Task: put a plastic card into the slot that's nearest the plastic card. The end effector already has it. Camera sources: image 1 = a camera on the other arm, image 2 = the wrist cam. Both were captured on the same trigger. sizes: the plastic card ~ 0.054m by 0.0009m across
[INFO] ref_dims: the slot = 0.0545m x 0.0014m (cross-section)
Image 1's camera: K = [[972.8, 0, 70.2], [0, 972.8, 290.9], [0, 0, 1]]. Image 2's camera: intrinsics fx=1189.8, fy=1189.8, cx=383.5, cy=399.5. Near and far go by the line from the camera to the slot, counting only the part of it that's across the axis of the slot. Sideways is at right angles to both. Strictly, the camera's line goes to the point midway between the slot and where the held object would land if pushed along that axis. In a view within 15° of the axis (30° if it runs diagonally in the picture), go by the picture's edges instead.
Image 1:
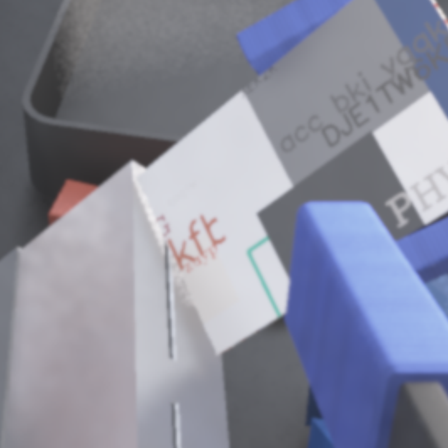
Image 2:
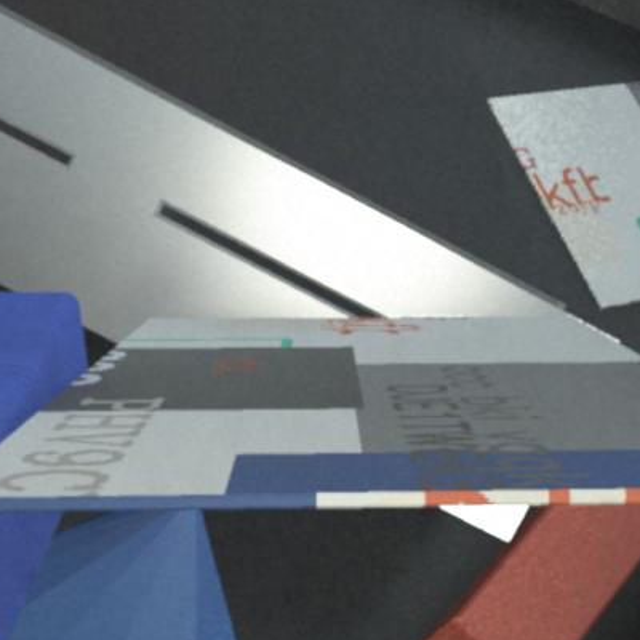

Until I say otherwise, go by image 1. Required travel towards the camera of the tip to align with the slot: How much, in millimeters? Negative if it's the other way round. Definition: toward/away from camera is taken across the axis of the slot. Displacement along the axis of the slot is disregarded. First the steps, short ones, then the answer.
Tip at (176, 263), slot at (168, 272)
Gap along the axis ≈ 2.2 mm
Pushed straight in, it lands at (170, 267)
Its miss has a component of 4.0 px away from the camera
Scale that way ≈ 2.01 px/mm
Offset = 4.0 / 2.01 = 2.0 mm
=> +2.0

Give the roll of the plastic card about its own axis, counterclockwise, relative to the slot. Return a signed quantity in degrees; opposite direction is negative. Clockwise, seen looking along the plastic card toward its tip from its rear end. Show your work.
Across its tip, its midline runs from (139, 182) to (215, 350)
Matched to the slot, that would run from (169, 195) to (183, 340)
So it's rolled about 28° counterclockwise
=> +28

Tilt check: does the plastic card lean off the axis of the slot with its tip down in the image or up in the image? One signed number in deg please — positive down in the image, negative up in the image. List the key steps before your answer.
Tip at (176, 263)
50 mm back along its center line: (329, 151)
If it were straight, that would be at (330, 157)
The difference has a component of 5.2 px up in the image
At about 4.33 px/mm, that's 5.2 / 4.33 = 1.2 mm
Its rear end leans asin(1.2 / 50) = 1° that way, so its tip points down in the image
=> +1

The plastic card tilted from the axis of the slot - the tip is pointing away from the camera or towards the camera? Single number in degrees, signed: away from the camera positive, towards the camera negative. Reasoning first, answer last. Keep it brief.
If it were straight, the plastic card would be seen about 59° from end-on
It's seen about 61° from end-on
Its rear end leans 61 - 59 = 2° away from the camera, so its tip points towards the camera
=> -2
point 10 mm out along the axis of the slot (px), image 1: (196, 253)
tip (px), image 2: (362, 320)
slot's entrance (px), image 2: (349, 307)
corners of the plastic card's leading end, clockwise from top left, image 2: (160, 318), (560, 316), (559, 323), (161, 325)
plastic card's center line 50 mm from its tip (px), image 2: (381, 389)
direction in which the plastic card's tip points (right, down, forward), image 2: [-0.05, -0.19, 0.98]
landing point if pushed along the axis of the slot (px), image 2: (362, 319)

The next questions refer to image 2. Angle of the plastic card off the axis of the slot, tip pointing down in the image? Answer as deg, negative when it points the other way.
-1
